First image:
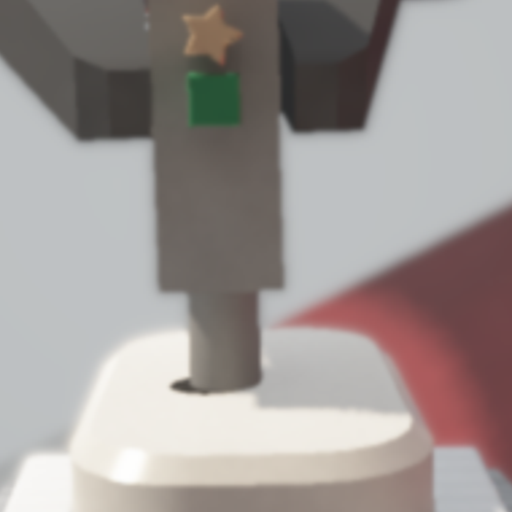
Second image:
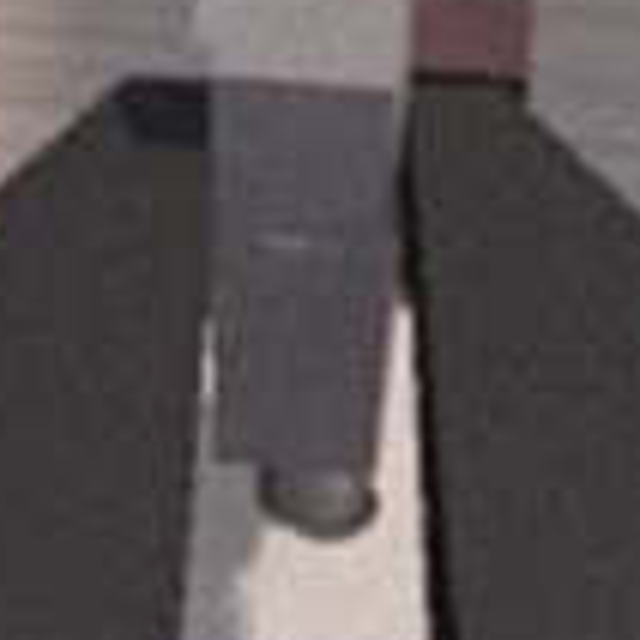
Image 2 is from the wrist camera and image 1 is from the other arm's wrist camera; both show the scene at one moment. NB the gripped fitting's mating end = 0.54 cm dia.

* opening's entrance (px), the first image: (209, 384)
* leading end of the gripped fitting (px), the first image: (225, 383)
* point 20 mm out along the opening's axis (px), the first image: (201, 116)
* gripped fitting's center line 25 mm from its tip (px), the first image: (215, 45)
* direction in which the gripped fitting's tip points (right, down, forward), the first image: [0.03, 1.00, 0.07]
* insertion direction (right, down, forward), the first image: [0.03, 1.00, 0.07]
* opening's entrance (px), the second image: (325, 502)
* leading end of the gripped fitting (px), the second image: (304, 494)
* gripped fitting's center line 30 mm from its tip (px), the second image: (315, 60)
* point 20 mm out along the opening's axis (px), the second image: (333, 221)
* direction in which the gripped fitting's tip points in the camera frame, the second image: [-0.01, 0.86, 0.50]
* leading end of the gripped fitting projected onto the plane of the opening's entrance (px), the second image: (304, 496)
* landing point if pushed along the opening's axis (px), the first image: (226, 385)
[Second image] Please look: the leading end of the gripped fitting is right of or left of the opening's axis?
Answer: left
